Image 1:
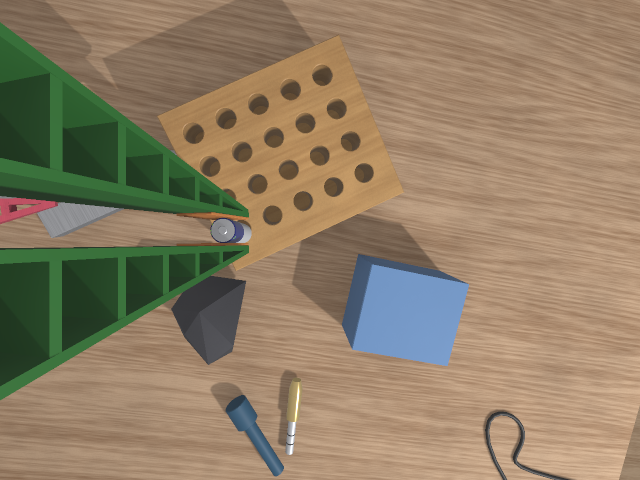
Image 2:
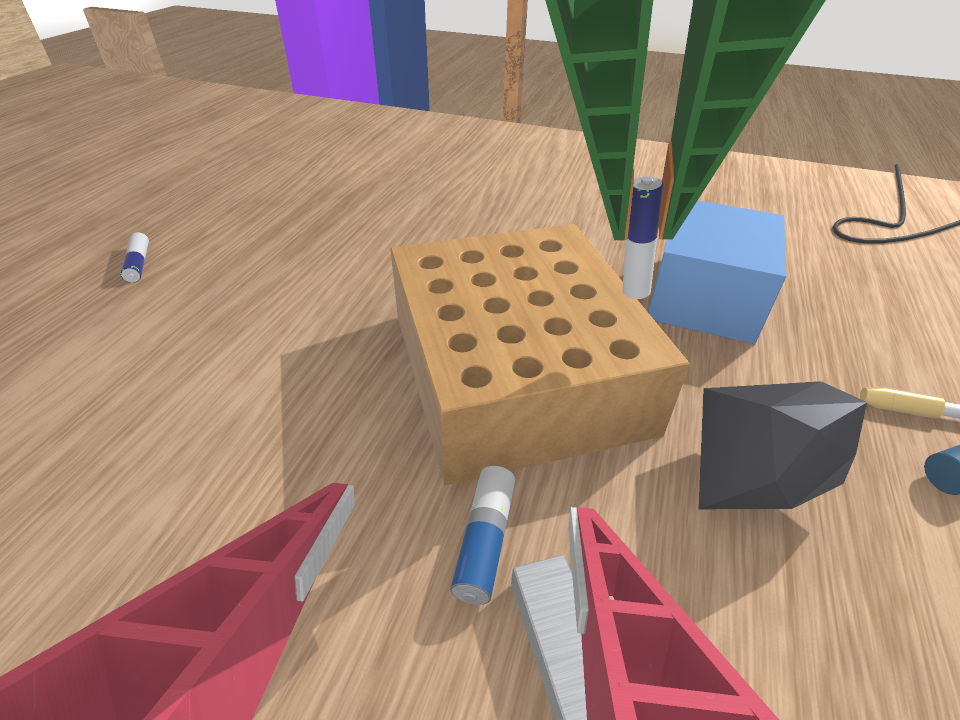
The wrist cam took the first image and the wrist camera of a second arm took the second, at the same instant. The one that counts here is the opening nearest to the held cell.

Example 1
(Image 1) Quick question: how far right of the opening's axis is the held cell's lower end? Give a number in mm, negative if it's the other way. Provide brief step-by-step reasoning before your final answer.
Tip at (241, 233), opening at (241, 229)
Gap along the axis ≈ 25.5 mm
Pushed straight in, it lands at (247, 229)
Its miss has a component of 6.6 px right
Scale that way ≈ 1.66 px/mm
Offset = 6.6 / 1.66 = 4.0 mm
Answer: +4.0

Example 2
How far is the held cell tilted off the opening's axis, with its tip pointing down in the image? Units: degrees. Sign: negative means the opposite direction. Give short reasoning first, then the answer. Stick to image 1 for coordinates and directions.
Tip at (241, 233)
30 mm back along its center line: (230, 231)
If it were straight, that would be at (232, 239)
The difference has a component of 8.2 px up in the image
At about 2.21 px/mm, that's 8.2 / 2.21 = 3.7 mm
Its tail end leans asin(3.7 / 30) = 7° that way, so its tip points down in the image
Answer: +7
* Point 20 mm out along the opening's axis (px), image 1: (236, 232)
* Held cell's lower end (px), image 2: (636, 291)
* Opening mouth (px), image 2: (624, 348)
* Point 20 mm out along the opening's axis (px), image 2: (633, 309)
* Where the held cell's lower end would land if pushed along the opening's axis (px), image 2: (623, 342)

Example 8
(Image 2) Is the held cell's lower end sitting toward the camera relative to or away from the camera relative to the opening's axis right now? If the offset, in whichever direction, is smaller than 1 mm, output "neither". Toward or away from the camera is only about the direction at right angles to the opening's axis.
Away
